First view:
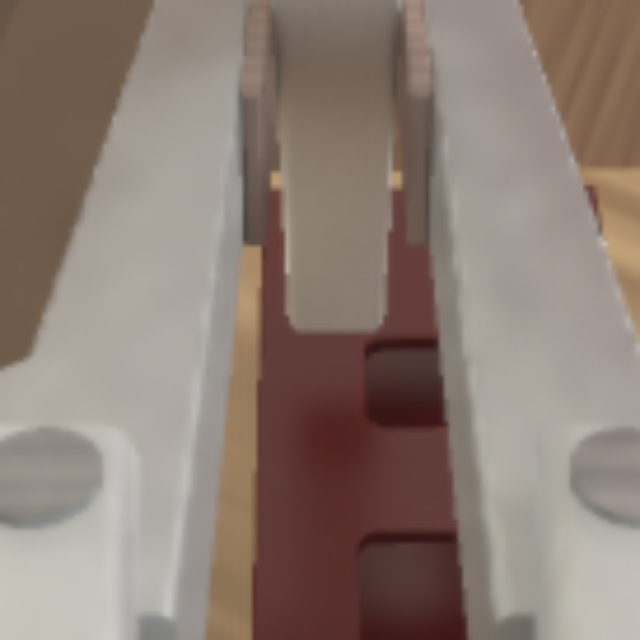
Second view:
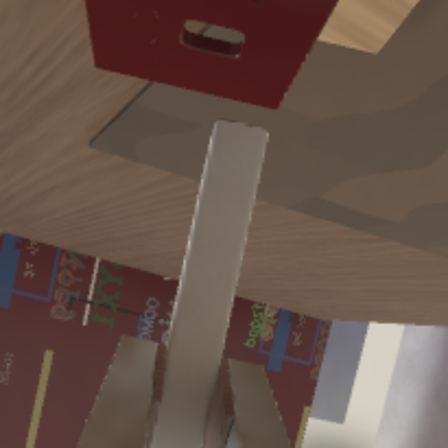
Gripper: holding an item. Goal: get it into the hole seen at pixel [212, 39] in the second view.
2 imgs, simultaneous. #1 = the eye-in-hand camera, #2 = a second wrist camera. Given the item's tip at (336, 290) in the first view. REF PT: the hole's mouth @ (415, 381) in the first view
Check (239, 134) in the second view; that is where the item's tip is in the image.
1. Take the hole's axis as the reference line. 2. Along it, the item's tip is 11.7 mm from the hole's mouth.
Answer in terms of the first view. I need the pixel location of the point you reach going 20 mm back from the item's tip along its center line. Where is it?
(336, 175)
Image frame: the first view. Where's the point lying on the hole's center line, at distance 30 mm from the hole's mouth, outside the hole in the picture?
(427, 175)
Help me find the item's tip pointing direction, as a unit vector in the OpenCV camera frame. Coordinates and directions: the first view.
[0.00, 0.64, 0.77]
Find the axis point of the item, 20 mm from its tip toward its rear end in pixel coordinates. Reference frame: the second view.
(212, 260)
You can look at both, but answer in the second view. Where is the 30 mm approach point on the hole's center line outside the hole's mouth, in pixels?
(168, 241)
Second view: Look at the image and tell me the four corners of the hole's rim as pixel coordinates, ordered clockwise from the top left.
(184, 19), (246, 33), (238, 59), (181, 45)
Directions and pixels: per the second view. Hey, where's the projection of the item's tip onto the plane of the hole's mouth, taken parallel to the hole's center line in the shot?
(257, 56)
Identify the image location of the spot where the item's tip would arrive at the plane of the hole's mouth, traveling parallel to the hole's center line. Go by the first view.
(336, 363)
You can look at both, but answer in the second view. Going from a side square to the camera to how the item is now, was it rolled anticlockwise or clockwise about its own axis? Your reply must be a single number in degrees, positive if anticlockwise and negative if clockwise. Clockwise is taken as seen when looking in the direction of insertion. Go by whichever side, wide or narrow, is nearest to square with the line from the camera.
-5
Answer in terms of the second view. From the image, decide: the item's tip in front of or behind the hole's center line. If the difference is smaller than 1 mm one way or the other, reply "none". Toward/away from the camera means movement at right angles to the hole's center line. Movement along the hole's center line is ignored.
behind
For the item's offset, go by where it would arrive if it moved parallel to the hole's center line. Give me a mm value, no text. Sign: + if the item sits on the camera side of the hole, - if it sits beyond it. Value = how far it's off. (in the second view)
-2.2
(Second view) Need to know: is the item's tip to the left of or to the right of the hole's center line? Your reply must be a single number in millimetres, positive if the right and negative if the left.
7.1
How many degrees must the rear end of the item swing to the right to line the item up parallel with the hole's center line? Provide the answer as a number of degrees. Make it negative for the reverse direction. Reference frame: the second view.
0
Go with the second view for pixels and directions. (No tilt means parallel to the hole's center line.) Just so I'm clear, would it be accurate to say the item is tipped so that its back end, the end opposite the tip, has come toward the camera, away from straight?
Yes
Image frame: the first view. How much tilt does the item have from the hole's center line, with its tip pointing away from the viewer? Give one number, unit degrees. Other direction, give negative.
8
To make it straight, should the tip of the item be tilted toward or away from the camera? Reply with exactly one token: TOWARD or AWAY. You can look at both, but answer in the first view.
TOWARD
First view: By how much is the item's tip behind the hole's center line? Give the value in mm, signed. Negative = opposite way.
1.5
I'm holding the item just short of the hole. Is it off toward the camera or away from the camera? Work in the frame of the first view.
It's off away from the camera.
